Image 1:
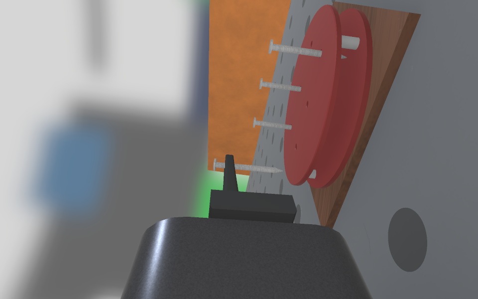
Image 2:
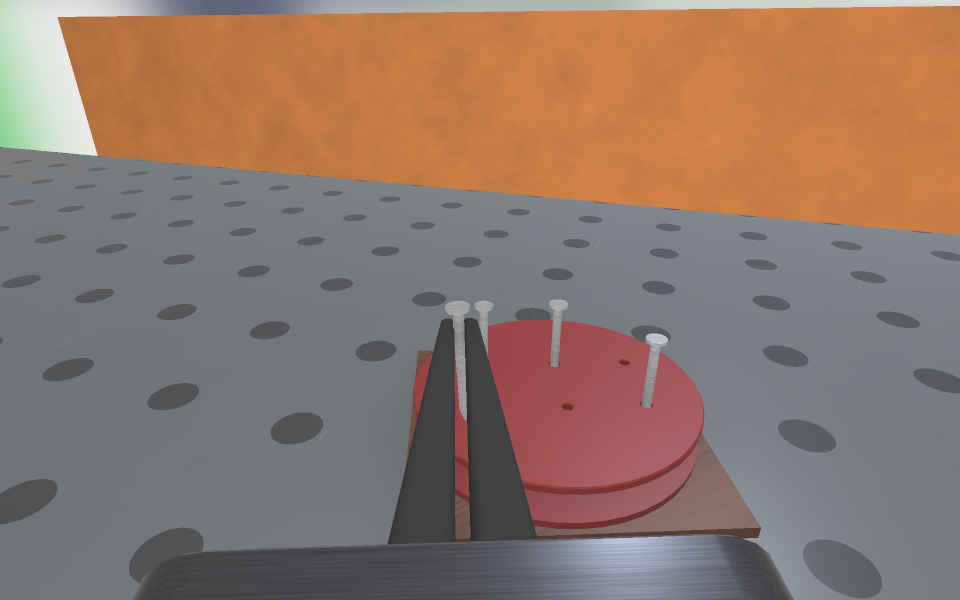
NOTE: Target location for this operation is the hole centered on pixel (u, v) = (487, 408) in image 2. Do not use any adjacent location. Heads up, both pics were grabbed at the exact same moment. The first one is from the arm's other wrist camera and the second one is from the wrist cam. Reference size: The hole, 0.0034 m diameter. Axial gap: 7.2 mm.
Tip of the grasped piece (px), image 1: [282, 171]
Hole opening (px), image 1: [295, 146]
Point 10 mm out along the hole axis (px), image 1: [278, 144]
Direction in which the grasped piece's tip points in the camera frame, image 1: [1.00, 0.09, 0.00]
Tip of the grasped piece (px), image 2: [465, 420]
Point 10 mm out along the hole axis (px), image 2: [488, 382]
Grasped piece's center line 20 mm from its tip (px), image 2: [461, 361]
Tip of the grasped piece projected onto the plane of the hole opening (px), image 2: [465, 440]
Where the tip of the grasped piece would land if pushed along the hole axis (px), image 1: [296, 172]

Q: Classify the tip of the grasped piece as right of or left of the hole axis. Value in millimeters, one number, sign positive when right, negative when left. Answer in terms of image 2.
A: -7

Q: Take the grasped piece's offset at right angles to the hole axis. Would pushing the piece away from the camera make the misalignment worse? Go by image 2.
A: No

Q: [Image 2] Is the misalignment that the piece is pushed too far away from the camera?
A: No

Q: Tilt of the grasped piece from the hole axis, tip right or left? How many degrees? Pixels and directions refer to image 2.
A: 2.7 degrees right

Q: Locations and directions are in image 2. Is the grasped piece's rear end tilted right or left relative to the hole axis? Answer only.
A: Left
